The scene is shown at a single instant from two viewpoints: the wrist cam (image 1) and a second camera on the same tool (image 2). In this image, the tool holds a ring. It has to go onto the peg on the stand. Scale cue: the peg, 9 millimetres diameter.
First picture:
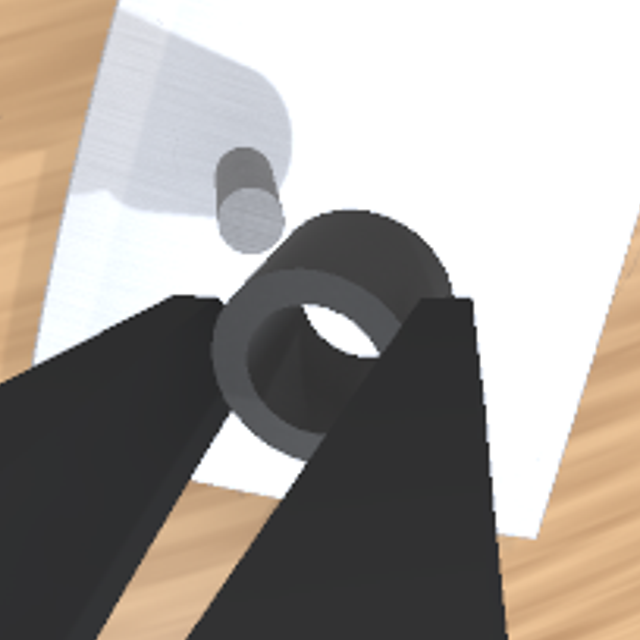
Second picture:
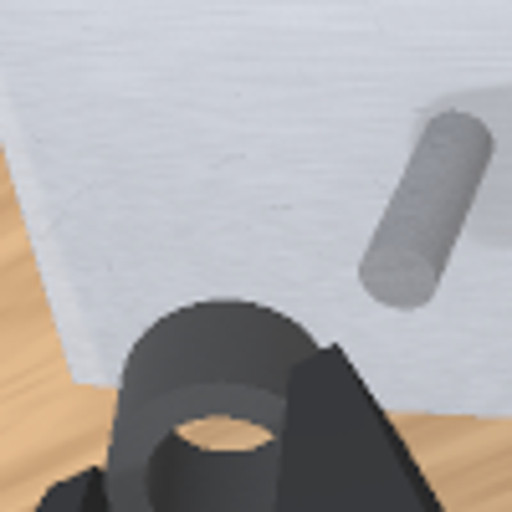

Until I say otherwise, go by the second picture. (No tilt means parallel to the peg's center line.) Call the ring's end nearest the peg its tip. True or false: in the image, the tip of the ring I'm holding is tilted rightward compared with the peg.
False
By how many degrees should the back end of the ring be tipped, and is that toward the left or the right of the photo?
12°, toward the left.
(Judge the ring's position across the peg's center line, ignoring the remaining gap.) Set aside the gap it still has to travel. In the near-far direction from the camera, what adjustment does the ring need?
Move it nearer the camera.
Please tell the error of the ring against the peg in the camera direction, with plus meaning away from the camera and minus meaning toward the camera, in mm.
+6 mm
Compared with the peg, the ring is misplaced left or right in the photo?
Left
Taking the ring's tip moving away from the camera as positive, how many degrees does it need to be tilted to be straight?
-20°
